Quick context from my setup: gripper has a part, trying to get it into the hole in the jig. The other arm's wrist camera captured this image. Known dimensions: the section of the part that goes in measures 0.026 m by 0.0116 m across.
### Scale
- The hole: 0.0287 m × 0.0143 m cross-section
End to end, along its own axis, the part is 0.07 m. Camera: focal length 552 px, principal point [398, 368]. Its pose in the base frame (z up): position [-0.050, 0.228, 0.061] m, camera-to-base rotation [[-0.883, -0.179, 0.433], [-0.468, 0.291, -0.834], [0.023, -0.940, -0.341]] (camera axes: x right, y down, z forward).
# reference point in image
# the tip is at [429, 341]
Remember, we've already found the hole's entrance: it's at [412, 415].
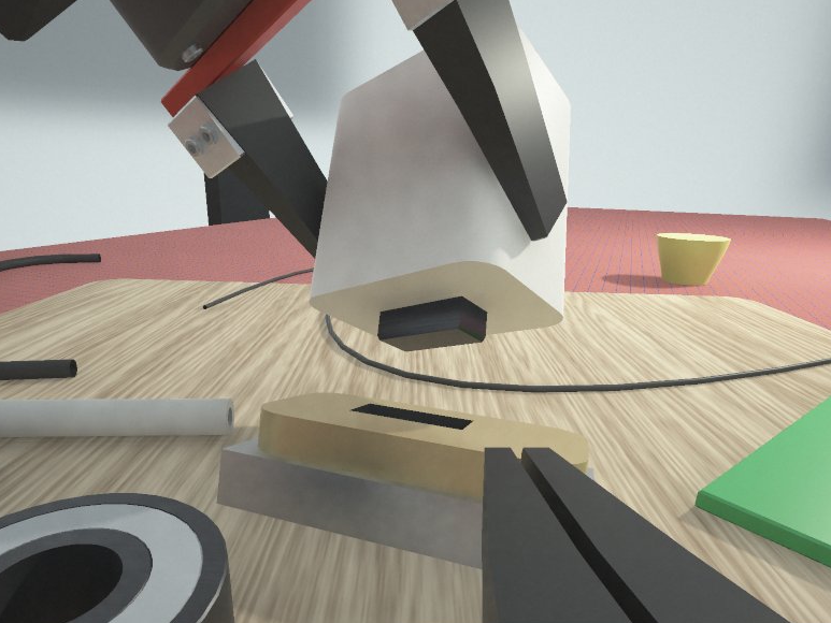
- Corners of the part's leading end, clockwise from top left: [379, 340], [457, 328], [482, 342], [405, 351]
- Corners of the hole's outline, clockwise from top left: [348, 410], [369, 403], [473, 420], [462, 430]
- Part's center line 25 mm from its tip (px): [438, 252]
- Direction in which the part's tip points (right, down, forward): [-0.11, 0.96, -0.25]
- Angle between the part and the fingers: 57.5°
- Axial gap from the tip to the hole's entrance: 0.0188 m
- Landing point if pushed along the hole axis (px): [421, 413]

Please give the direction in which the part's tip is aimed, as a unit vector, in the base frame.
[-0.18, 0.54, -0.82]

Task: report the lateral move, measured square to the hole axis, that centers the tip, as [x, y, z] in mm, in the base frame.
[0.0, 5.2, 1.4]

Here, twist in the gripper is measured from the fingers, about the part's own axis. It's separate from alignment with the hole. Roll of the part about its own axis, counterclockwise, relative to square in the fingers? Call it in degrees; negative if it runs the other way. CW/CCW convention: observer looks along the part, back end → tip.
+5.3

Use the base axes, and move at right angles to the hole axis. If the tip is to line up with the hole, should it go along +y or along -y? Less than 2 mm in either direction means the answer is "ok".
+y

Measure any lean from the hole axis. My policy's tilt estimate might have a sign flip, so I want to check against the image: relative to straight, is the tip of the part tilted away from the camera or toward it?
The tip is tilted toward the camera.

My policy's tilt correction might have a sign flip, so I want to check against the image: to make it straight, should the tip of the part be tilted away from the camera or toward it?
The tip should be tilted away from the camera.

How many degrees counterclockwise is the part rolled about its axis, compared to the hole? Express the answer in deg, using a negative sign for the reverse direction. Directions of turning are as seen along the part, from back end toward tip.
-23.2

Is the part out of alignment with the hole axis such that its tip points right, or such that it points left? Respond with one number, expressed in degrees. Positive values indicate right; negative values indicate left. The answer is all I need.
+0.8
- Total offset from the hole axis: 0.0053 m
